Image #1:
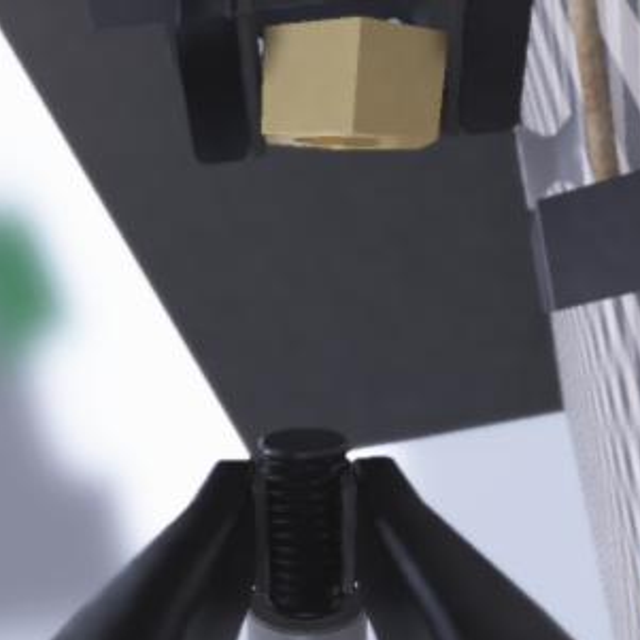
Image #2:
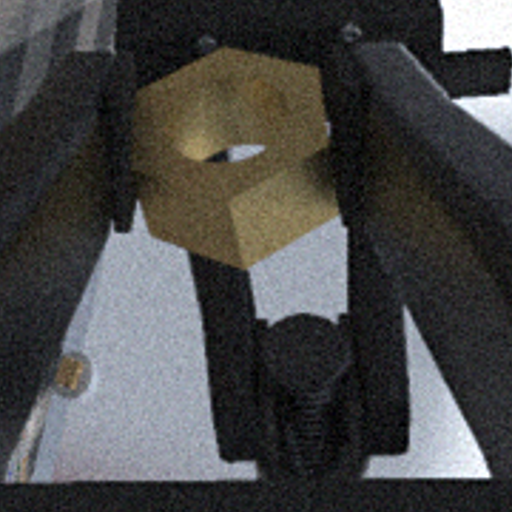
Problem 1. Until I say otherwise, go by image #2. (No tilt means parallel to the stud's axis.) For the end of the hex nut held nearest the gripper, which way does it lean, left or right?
left

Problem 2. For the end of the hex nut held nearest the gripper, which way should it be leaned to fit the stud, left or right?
right

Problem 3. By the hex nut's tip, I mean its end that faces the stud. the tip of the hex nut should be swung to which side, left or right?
left

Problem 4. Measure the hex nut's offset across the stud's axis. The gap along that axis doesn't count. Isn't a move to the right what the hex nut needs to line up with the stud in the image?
Yes

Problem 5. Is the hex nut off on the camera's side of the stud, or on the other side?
the camera's side

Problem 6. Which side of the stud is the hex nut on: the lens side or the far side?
the lens side
